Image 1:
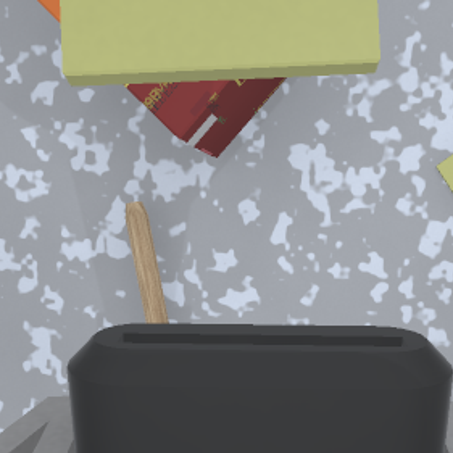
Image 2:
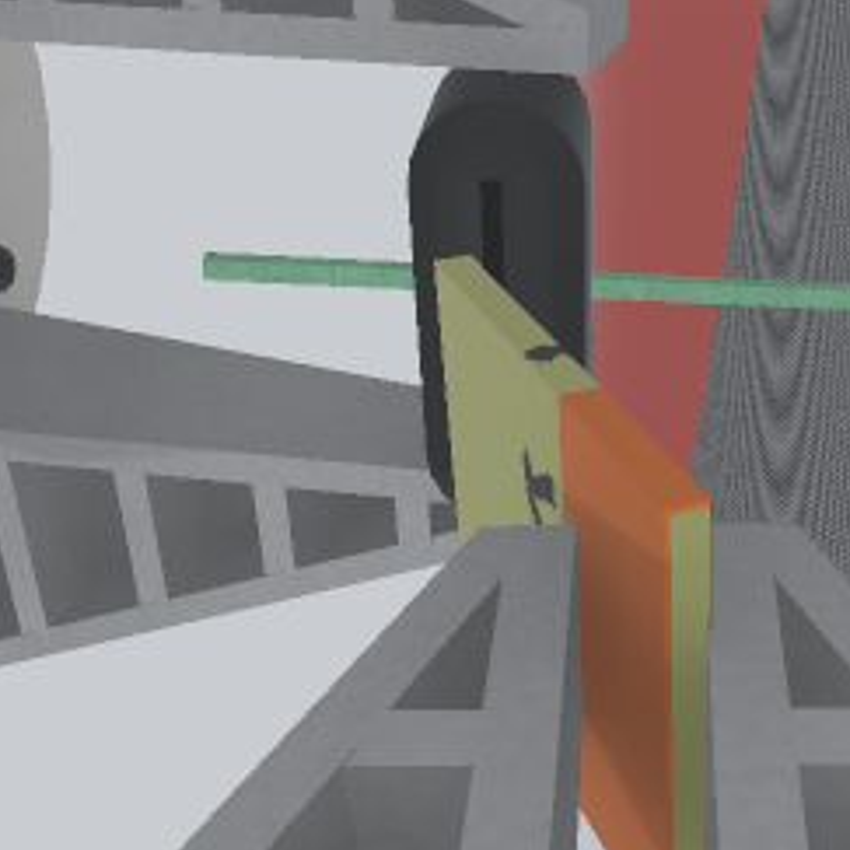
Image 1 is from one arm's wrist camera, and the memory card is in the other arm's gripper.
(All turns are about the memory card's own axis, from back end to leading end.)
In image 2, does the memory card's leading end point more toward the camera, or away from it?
away

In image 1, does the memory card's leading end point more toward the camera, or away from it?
toward

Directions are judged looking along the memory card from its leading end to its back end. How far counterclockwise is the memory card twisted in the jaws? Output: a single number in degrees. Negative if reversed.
-0.7
